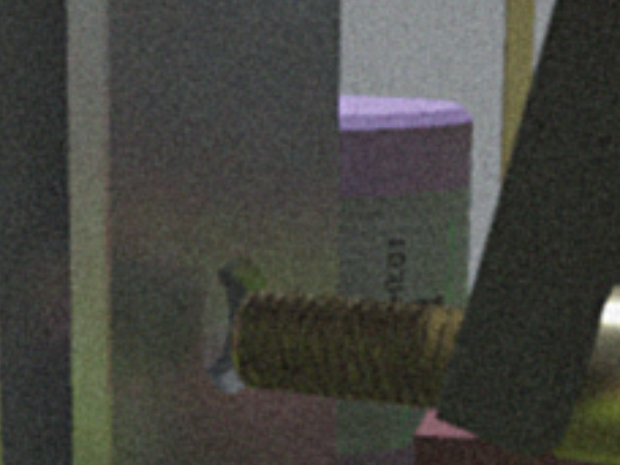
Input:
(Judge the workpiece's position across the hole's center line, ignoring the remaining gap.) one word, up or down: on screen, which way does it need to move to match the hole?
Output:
up
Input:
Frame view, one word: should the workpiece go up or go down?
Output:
up
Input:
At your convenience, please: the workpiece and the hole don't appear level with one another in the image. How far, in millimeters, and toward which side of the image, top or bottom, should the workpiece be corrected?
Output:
Toward the top, 1 mm
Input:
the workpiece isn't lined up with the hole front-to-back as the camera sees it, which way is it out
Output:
forward, toward the camera
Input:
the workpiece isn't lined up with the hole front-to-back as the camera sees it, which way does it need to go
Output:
back, away from the camera
